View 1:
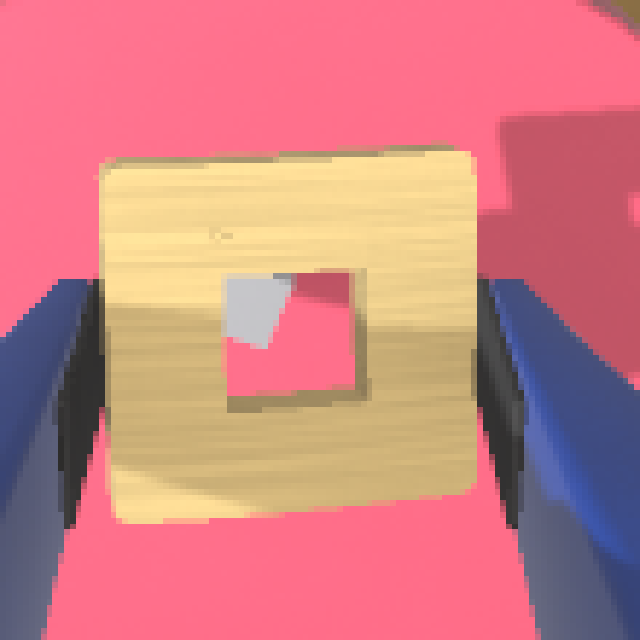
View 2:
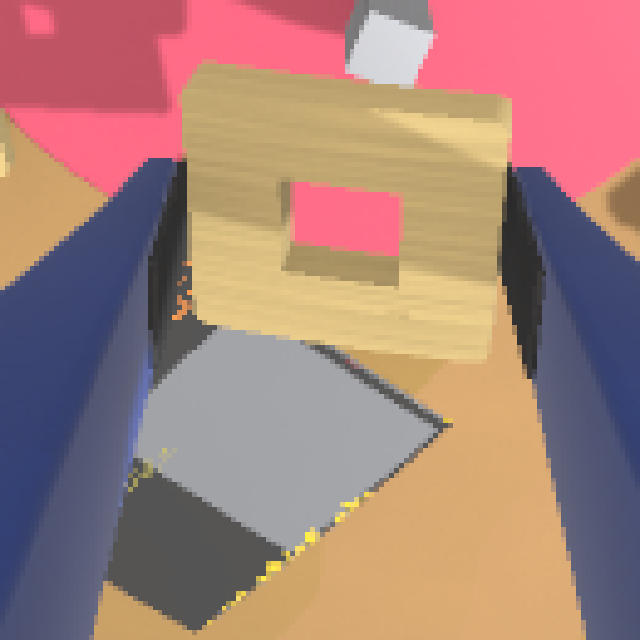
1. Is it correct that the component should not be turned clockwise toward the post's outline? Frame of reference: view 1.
No
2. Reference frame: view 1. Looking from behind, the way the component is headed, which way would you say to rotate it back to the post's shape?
Clockwise.
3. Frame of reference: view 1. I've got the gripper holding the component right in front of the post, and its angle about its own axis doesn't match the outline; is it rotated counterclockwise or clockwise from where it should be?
It's rotated 20° counterclockwise from where it should be.
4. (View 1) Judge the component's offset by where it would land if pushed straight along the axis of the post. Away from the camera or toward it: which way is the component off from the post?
toward
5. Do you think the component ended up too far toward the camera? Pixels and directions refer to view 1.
Yes
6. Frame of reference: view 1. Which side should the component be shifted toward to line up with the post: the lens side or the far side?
the far side
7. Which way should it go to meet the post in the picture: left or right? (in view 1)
Left
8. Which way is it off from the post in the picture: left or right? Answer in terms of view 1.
Right
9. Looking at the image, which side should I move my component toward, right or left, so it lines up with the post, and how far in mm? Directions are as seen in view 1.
Left, 4.1 mm
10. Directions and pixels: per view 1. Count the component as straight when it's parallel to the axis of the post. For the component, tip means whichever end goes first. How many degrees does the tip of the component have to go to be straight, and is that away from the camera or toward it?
12°, toward the camera
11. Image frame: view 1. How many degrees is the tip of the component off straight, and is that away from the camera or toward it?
12°, away from the camera
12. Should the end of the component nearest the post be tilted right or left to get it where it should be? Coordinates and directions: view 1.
right
